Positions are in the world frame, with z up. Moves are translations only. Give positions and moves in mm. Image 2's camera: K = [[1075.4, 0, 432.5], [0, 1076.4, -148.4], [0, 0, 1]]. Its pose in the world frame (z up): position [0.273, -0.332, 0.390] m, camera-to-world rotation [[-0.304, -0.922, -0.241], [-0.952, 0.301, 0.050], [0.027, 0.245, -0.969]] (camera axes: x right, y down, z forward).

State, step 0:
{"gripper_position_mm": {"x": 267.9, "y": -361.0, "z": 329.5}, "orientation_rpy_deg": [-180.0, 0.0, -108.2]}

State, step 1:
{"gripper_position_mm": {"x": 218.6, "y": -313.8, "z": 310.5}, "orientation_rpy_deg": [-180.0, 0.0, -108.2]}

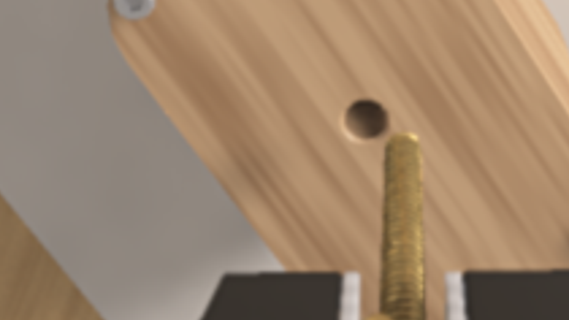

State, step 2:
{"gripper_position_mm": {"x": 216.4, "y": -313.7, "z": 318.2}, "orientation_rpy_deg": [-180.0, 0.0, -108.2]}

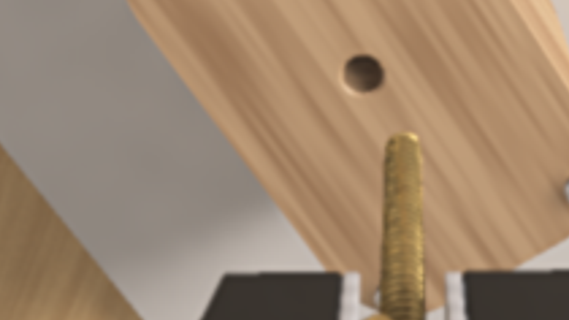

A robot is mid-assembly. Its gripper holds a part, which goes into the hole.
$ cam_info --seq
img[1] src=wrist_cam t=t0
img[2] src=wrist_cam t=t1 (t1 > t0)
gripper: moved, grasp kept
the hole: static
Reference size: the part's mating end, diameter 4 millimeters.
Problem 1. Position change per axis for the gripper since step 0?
{"x": -51.5, "y": 47.3, "z": -11.3}
